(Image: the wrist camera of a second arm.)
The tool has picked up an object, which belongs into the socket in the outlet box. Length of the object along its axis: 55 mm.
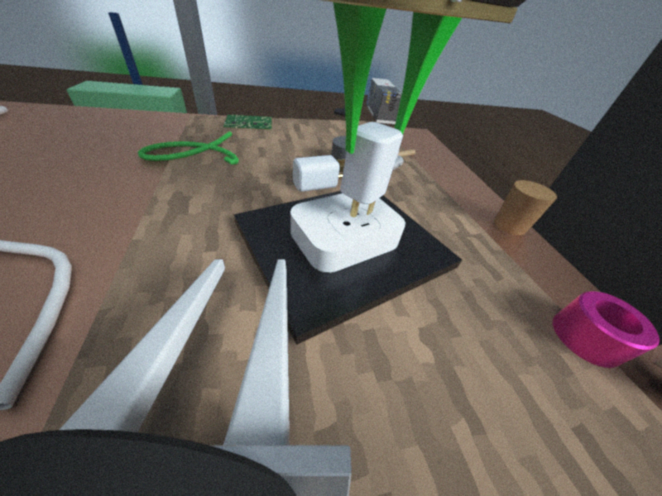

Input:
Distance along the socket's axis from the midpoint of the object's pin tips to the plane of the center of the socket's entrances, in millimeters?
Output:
4.7 mm
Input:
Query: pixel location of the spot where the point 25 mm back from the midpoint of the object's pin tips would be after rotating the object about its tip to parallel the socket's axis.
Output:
(364, 179)
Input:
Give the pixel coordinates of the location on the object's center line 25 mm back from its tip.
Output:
(365, 179)
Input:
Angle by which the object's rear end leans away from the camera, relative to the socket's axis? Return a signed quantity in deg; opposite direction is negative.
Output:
2
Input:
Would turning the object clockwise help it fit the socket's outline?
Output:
Yes.
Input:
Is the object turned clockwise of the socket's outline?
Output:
No.
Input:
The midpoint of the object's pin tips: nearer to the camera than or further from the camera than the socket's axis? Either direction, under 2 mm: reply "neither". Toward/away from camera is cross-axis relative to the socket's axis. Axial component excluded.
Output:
Further
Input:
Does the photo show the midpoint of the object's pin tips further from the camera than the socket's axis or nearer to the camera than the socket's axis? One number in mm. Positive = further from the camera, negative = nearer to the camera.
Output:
4.5
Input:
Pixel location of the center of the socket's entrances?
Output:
(353, 221)
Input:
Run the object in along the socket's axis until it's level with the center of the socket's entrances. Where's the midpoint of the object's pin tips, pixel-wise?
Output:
(356, 218)
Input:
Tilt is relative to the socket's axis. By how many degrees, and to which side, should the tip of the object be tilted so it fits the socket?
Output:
2° to the right
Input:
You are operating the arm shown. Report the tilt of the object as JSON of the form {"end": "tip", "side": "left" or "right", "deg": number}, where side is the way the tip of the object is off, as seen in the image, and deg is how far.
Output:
{"end": "tip", "side": "left", "deg": 2}
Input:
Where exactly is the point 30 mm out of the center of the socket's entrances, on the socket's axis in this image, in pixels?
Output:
(361, 182)
